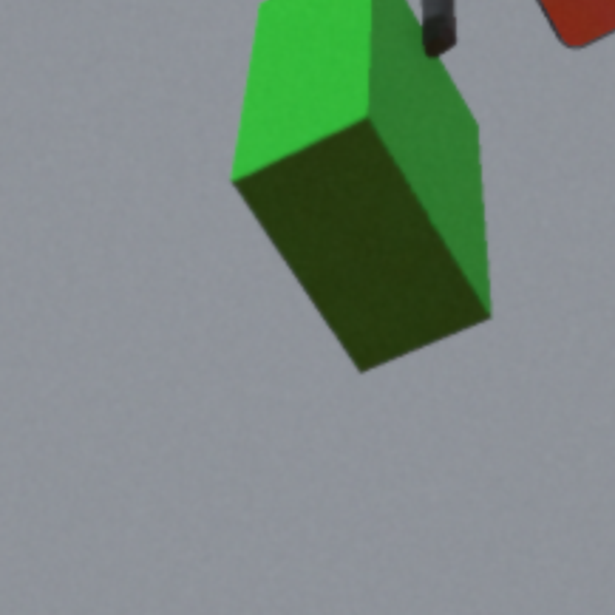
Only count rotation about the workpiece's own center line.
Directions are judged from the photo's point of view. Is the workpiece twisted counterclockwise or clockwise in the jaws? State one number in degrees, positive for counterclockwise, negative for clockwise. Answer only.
-2

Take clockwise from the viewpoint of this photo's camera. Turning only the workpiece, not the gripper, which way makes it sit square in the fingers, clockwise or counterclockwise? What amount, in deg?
2° counterclockwise
